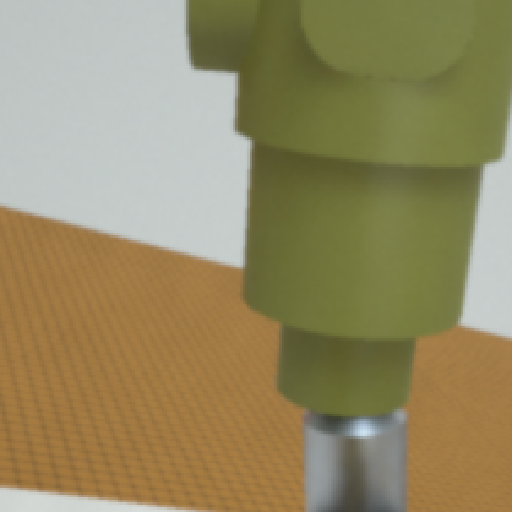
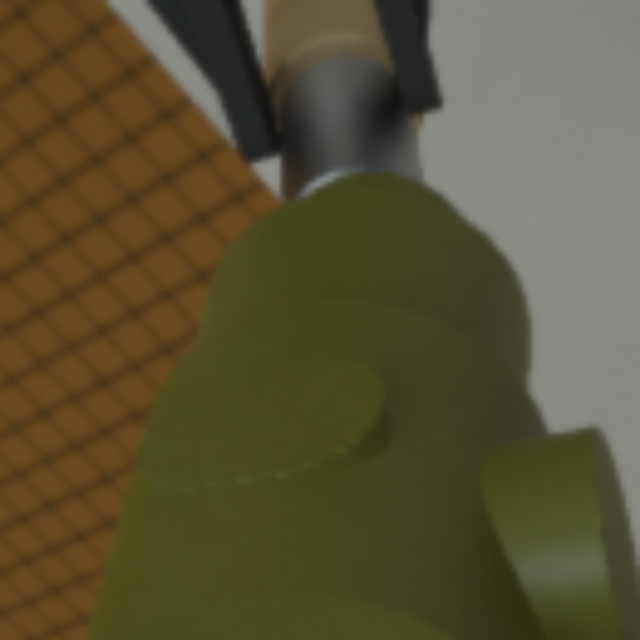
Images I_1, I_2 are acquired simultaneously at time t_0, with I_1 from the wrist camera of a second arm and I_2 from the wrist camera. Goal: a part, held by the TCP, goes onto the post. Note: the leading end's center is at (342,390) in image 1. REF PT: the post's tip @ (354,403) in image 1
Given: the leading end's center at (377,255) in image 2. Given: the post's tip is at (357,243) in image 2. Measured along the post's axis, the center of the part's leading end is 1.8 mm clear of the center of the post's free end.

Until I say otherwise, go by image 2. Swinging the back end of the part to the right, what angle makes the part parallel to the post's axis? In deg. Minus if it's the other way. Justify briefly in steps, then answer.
Leading end at (377,255)
50 mm back along its center line: (335,557)
If it were straight, that would be at (409,557)
The difference has a component of 72.9 px to the left
At about 11.62 px/mm, that's 72.9 / 11.62 = 6.3 mm
Its back end leans asin(6.3 / 50) = 7° that way, so its leading end points to the right
Answer: 7
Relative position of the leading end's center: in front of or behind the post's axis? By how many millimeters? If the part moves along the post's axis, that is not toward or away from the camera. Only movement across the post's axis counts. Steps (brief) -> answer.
Image 2: leading end at (377,255), post at (357,243)
Image 1: leading end at (342,390), post at (354,403)
Let g be the gap along the axis, d the offset away from image 2's camera, and s the offset to the right in image 2
s ≈ 1.9 mm
In image 2 it looks 1.5 mm out along the axis: 0.52 g + 0.86 d - 0.01 s = 1.5
In image 1 it looks 2.1 mm out along the axis: 0.93 g + 0.35 d + 0.07 s = 2.1
Solving: g = 1.9 mm, d = 0.6 mm
Answer: Behind, 0.6 mm
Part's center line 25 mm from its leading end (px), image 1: (359,232)
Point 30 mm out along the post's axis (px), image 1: (349,209)
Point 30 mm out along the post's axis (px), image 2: (372,405)
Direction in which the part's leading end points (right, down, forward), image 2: [0.10, -0.56, 0.82]
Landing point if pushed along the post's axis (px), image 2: (376,246)
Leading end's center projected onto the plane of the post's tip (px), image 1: (342,401)
